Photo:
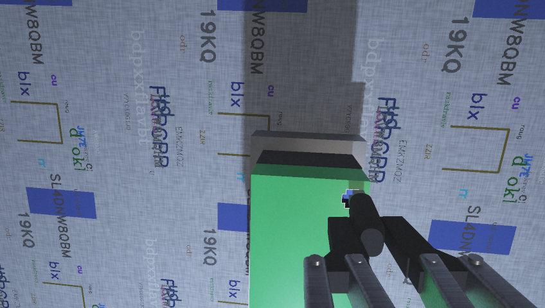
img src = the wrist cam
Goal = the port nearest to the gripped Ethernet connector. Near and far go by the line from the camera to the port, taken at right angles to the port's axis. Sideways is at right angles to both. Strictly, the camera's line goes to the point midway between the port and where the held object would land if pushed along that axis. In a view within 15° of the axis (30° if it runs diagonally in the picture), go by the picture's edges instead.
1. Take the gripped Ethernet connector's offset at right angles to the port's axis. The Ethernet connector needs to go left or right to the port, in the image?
Left
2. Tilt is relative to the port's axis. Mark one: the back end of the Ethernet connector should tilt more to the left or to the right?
right
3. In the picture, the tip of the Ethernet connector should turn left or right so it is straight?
left
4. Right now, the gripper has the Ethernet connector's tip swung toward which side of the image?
Right
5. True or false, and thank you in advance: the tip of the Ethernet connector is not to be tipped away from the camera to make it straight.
True
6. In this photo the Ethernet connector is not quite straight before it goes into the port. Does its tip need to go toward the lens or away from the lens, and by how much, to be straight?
Toward the lens, 5°
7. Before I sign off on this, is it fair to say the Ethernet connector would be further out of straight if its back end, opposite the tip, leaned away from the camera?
No
